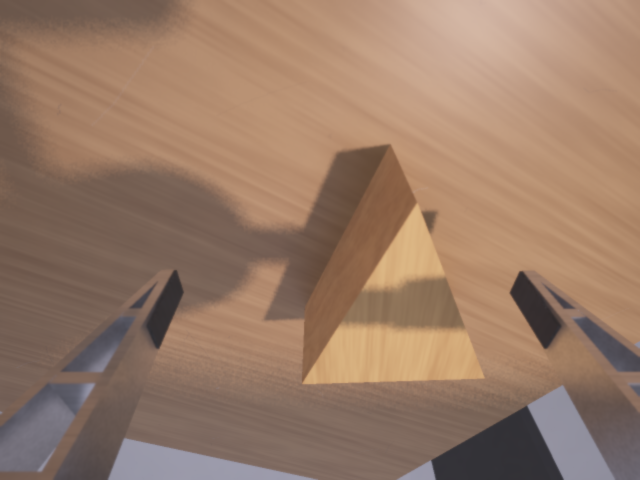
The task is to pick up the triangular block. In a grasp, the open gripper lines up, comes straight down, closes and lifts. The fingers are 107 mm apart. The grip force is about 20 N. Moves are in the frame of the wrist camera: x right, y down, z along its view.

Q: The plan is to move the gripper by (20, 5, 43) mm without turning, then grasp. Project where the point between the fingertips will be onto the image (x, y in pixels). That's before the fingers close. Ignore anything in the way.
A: (385, 280)

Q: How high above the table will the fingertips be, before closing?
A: 12 mm

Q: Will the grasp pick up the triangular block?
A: Yes

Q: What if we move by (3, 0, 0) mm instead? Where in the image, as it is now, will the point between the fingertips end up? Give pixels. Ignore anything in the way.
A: (358, 281)

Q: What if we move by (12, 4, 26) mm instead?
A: (372, 284)

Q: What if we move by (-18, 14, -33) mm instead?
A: (281, 361)

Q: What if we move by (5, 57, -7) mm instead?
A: (367, 473)

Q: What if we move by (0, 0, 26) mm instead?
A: (342, 273)

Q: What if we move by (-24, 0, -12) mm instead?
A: (269, 286)
